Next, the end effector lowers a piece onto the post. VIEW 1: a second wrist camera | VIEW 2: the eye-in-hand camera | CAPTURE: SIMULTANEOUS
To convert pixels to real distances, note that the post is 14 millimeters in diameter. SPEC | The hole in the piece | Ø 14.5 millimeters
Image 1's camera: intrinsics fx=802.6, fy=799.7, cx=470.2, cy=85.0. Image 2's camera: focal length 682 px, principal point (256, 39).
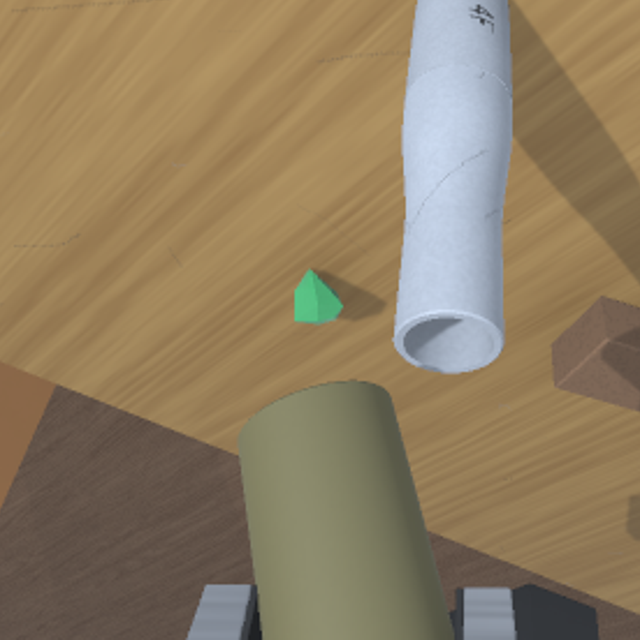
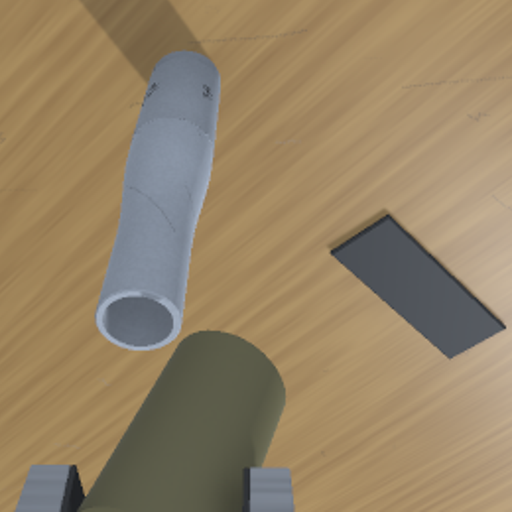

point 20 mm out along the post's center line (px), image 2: (113, 443)
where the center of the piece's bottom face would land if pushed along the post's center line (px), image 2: (231, 322)
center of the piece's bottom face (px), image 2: (228, 379)
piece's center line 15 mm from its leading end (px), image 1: (343, 556)
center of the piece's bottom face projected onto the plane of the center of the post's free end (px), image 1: (329, 342)
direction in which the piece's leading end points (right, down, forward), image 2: [0.34, -0.33, 0.88]
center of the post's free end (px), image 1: (448, 344)

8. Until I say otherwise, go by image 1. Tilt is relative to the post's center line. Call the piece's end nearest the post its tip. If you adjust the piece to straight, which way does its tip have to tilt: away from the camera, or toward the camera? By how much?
Away from the camera, 4 degrees

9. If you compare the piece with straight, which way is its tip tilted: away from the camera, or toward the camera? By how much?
Toward the camera, 4 degrees
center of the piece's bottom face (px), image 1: (316, 419)
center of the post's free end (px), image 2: (138, 321)
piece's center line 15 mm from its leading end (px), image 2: (185, 468)

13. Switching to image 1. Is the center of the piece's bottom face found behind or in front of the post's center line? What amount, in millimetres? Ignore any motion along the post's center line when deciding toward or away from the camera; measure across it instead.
1.9 mm behind

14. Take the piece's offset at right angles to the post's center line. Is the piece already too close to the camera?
No
